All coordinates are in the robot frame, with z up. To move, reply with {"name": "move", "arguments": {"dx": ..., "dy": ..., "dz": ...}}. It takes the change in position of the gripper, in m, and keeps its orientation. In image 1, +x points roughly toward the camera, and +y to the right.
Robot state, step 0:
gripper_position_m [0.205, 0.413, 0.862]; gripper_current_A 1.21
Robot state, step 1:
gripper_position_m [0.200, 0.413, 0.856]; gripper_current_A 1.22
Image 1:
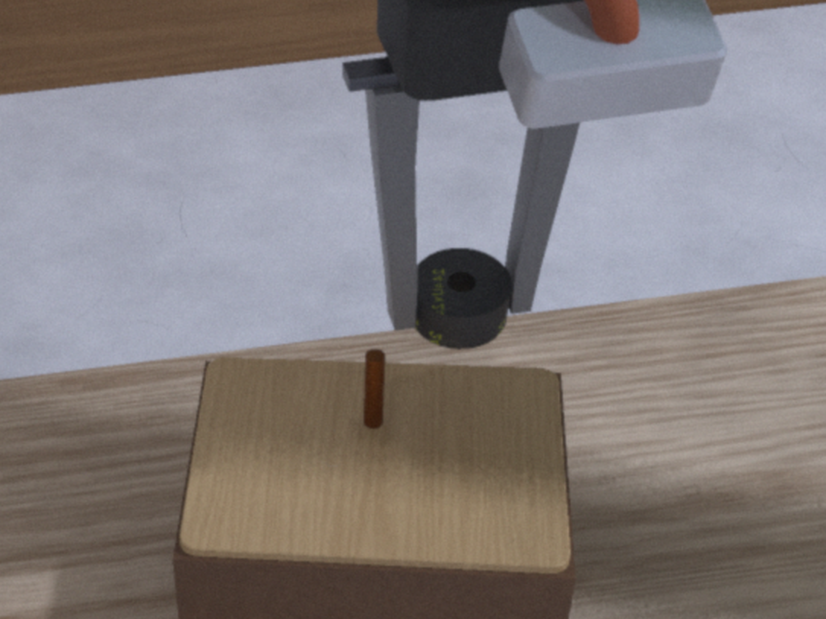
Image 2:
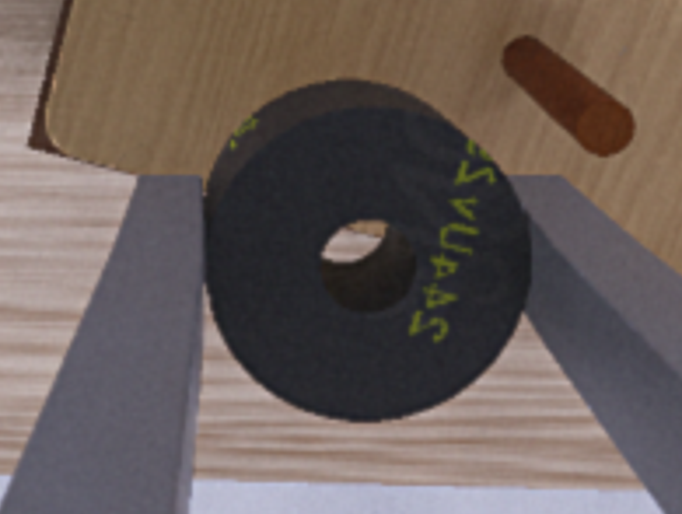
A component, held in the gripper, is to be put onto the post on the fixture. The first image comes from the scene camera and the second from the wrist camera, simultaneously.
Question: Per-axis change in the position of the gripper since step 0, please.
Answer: [-0.005, 0.000, -0.006]
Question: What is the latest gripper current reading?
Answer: 1.22 A
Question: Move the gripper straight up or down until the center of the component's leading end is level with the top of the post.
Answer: {"name": "move", "arguments": {"dx": 0.000, "dy": 0.000, "dz": -0.006}}
